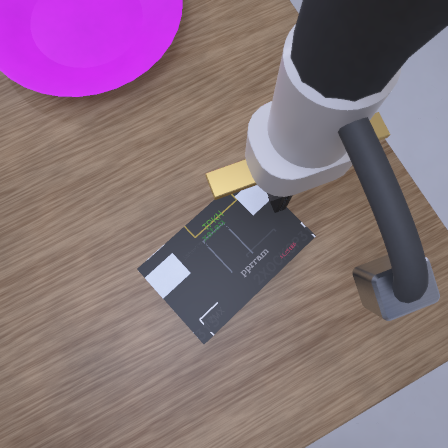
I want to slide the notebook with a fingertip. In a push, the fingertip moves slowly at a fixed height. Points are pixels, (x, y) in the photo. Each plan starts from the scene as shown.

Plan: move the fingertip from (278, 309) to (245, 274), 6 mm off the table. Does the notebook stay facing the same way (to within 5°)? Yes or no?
Yes

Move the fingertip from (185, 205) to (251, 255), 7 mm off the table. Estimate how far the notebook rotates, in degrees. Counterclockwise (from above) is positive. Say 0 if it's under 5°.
-28

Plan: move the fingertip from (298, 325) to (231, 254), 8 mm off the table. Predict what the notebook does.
It slides along with almost no turn.

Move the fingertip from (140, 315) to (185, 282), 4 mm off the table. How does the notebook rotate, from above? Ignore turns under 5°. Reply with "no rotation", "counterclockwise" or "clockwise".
no rotation

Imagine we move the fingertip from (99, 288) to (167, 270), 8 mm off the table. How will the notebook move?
It slides along with almost no turn.
